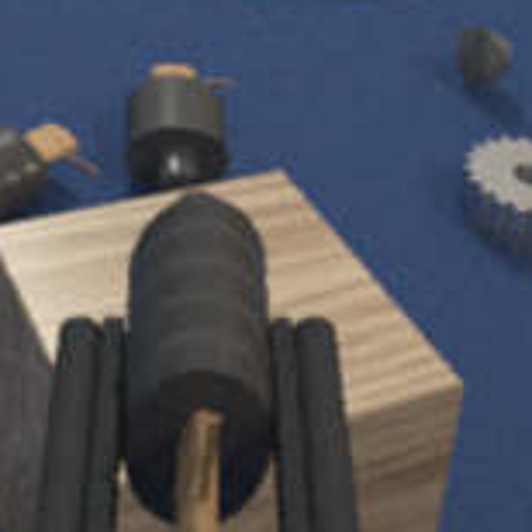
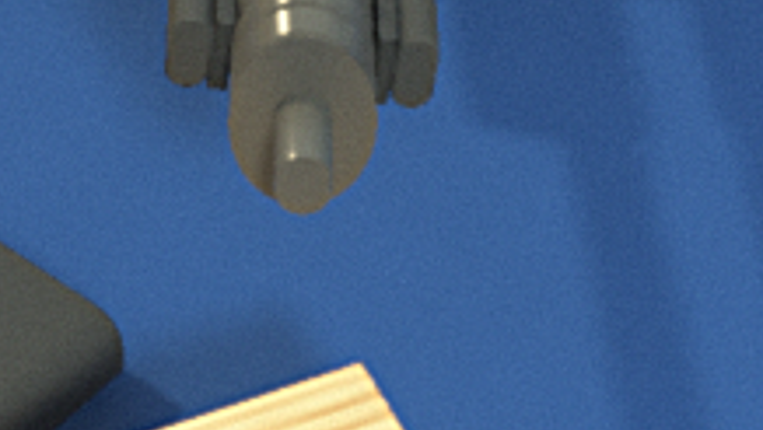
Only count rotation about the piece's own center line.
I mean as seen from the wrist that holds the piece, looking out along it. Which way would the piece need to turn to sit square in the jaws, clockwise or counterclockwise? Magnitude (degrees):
6° counterclockwise
